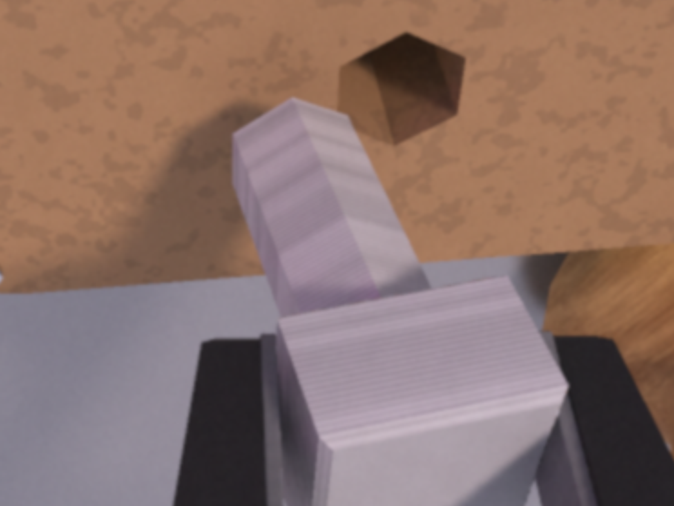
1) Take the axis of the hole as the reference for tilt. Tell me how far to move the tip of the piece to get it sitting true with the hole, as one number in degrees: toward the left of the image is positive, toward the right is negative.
-9°
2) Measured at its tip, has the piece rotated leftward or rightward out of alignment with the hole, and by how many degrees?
Leftward, 9°
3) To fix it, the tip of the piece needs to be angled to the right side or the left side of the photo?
It needs to be angled to the right side.
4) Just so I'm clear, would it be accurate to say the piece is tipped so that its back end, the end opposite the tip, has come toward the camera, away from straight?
No
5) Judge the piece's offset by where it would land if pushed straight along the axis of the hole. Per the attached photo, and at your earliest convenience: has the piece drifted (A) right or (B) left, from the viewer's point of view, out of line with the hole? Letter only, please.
B
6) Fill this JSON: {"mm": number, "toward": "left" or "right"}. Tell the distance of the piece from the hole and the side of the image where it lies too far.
{"mm": 14.9, "toward": "left"}
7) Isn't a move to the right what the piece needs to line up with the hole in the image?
Yes
